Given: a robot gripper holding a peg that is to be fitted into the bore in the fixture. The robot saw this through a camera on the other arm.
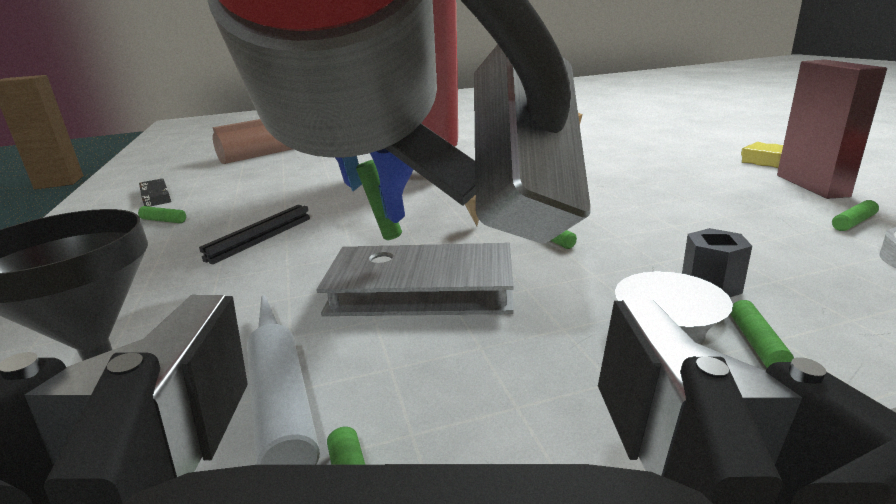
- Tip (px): [393, 237]
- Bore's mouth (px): [381, 257]
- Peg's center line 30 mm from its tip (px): [372, 181]
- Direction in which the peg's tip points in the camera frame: [0.33, 0.91, 0.26]
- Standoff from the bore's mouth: 14.8 mm
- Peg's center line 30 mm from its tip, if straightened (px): [387, 180]
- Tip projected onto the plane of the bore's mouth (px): [396, 263]
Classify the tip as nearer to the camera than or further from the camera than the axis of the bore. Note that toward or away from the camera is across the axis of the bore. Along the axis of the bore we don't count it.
Nearer
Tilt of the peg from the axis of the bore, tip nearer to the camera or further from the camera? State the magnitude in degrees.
Nearer, 11°
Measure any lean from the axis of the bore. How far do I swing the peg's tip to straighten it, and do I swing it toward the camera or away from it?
11°, away from the camera
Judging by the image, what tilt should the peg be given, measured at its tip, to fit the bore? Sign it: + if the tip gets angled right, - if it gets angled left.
-14°
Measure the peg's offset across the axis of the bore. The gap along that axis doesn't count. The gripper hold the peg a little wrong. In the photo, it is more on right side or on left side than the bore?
Right side
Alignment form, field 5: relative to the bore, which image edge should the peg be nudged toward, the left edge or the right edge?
Left edge
